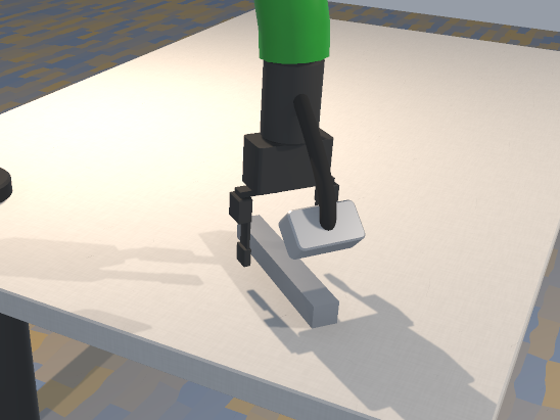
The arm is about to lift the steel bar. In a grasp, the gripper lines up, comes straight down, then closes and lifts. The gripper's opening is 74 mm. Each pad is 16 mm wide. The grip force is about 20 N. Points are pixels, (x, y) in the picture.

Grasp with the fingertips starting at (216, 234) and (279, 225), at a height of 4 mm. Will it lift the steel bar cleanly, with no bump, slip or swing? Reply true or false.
false
